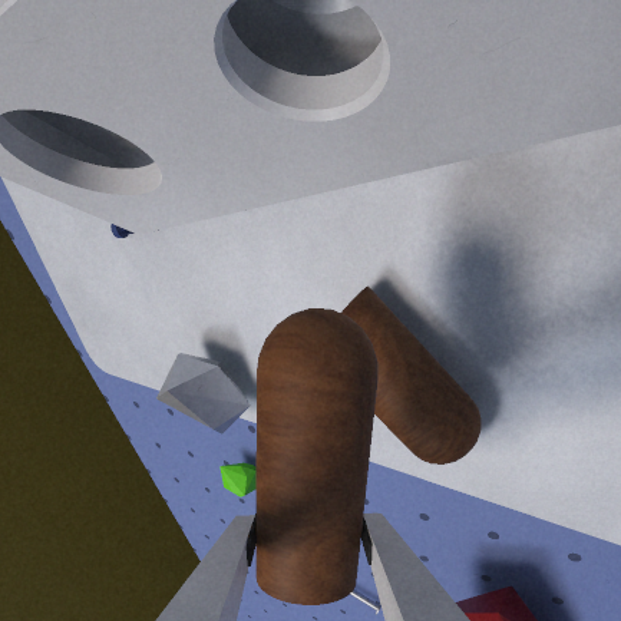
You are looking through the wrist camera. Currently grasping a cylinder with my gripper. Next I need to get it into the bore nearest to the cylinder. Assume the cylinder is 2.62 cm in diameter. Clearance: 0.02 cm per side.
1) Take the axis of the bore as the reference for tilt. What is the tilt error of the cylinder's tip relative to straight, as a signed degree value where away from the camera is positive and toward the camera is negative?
-8°

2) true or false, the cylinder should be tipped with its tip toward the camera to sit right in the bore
false

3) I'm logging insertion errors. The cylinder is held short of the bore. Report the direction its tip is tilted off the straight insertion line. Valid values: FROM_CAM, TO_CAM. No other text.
TO_CAM

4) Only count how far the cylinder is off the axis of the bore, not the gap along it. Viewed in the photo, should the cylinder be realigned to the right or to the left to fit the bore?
Left

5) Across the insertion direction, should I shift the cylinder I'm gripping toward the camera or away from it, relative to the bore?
I should shift it toward the camera.

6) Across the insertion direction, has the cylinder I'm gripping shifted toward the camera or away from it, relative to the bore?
It has shifted away from the camera.

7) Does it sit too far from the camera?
Yes.

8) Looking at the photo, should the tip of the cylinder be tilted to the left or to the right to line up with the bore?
To the right.

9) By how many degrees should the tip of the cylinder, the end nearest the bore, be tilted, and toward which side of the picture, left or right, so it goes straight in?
2° to the right

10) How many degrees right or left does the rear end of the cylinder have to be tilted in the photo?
2° left.
